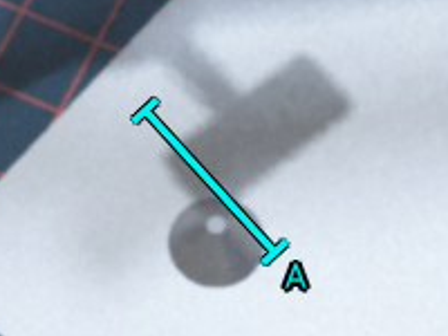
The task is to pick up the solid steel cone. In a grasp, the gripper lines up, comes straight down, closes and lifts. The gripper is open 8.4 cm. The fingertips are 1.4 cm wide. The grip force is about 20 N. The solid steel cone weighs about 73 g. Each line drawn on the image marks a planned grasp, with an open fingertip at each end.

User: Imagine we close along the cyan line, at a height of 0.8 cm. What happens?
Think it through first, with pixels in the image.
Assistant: Open fingertips: (145, 110) and (274, 252)
Way in: clear.
The fingers overlap it by 0.7 cm from their tips.
They meet a corner or a slope.
That's too steep for friction to hold.
Answer: It slips out as the fingers close.
